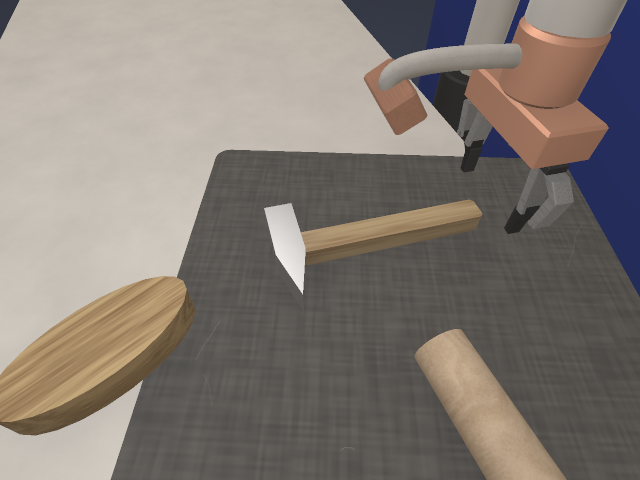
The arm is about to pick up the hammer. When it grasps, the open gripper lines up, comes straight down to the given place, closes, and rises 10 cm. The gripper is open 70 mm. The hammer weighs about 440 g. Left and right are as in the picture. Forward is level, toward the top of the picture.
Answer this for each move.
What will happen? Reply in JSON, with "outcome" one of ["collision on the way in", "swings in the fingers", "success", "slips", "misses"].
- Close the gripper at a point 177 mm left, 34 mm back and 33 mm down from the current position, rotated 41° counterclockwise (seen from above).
{"outcome": "success"}
